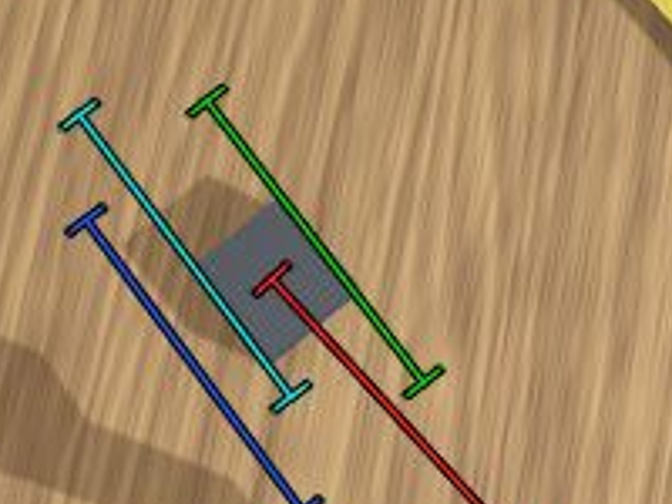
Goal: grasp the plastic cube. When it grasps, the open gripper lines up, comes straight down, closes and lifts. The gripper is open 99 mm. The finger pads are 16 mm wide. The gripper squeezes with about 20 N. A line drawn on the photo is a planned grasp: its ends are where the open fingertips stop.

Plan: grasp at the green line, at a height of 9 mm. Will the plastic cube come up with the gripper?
Yes
